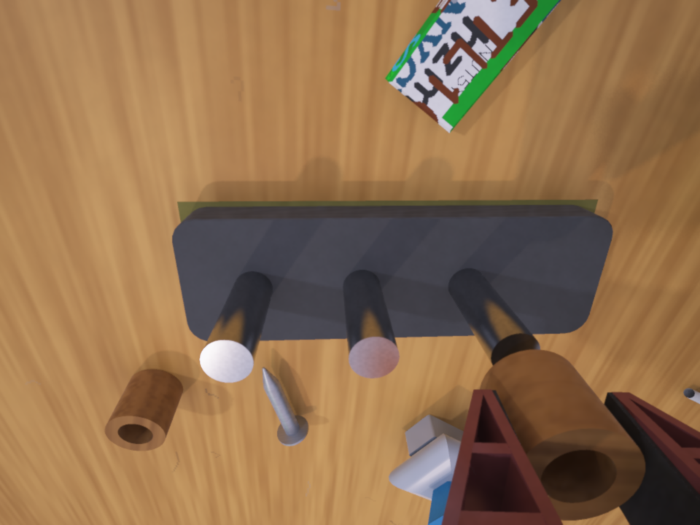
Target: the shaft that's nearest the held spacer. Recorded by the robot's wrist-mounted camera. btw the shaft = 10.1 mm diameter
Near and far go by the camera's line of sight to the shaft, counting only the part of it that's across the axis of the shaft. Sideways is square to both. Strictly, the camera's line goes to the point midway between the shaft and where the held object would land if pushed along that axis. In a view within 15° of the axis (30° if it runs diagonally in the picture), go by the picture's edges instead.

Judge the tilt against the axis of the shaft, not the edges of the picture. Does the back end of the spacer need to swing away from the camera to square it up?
Yes
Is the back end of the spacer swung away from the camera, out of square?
No
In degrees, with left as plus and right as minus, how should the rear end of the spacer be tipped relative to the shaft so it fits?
-2.8°
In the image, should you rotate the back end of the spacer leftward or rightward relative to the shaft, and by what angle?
Rightward, 2.8°
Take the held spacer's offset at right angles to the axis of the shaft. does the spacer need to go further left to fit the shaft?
no
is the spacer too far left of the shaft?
yes
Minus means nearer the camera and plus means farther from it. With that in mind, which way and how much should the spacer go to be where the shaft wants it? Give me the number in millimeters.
-3.1 mm
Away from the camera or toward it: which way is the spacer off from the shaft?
away
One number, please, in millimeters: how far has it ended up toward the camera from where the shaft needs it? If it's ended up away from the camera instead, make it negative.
-3.1 mm
